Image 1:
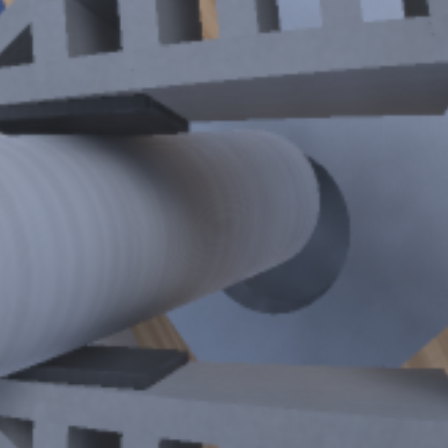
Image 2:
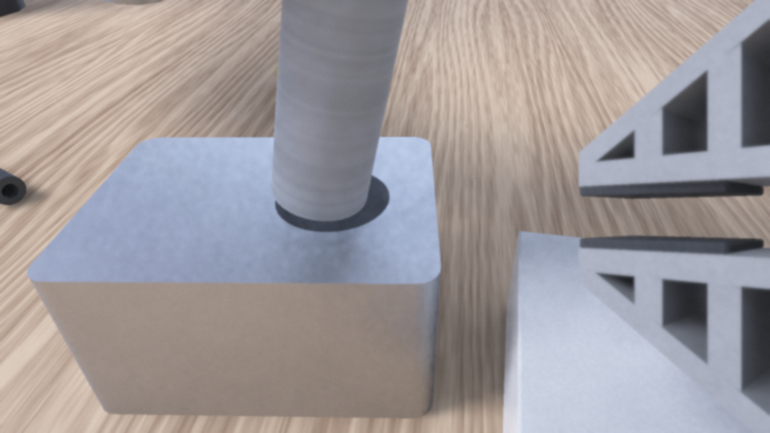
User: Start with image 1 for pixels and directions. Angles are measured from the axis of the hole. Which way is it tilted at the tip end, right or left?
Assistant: right
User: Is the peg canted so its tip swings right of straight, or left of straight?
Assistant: Right
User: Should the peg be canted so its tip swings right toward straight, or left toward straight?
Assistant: Left
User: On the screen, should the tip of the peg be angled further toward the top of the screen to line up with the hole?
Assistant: No
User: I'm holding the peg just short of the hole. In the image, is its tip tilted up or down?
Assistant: Up
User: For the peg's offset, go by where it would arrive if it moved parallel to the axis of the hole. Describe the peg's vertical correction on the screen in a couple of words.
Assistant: Move it down
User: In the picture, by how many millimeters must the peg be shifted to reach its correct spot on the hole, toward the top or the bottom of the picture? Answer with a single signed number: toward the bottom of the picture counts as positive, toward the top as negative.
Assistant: +4.8 mm
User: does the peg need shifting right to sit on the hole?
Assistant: yes
